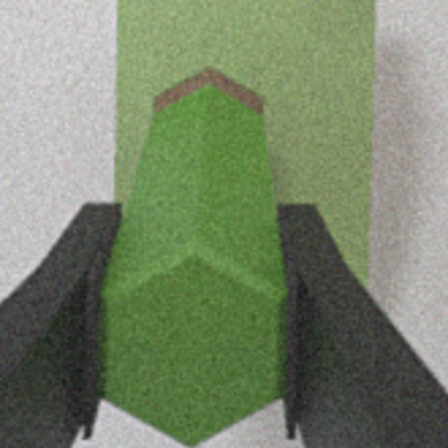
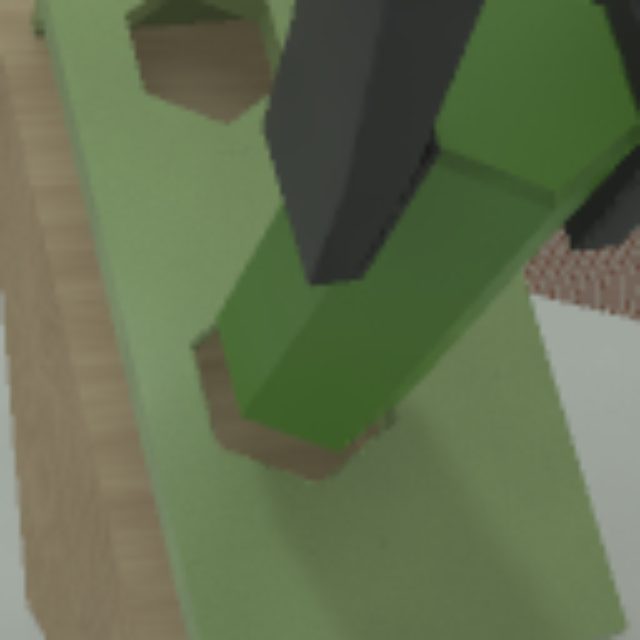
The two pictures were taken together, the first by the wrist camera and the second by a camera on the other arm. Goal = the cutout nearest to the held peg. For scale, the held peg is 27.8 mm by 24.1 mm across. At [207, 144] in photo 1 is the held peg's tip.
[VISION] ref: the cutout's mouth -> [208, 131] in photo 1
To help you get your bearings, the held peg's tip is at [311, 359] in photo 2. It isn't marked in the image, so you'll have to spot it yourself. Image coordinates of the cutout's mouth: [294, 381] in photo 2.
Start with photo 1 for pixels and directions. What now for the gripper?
It's lined up and straight, so push it straight in.
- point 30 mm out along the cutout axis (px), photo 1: [204, 187]
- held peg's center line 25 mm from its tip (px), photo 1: [204, 194]
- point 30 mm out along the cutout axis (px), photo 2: [362, 288]
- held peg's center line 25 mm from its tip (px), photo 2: [371, 277]
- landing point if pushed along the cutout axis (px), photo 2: [294, 381]
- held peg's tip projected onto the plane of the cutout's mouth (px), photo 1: [208, 131]
